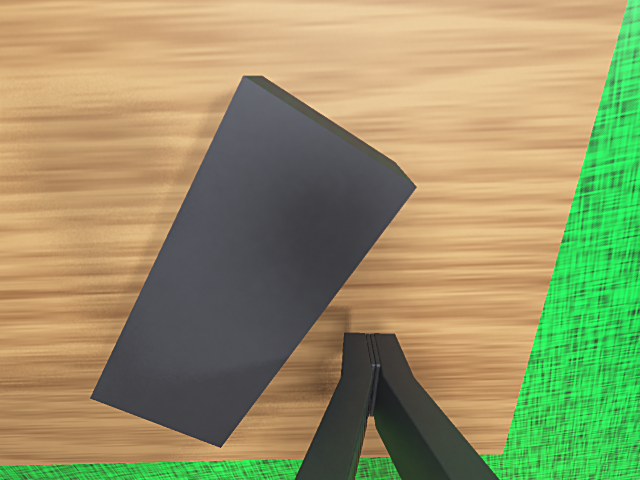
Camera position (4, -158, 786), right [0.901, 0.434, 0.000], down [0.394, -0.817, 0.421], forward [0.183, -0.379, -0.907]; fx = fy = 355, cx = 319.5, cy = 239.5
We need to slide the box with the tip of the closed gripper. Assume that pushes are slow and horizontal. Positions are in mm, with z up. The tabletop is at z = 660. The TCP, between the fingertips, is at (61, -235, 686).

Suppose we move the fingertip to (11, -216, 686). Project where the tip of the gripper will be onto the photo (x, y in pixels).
(258, 266)

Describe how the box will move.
It slides, and turns counterclockwise by about 30° (seen from above).
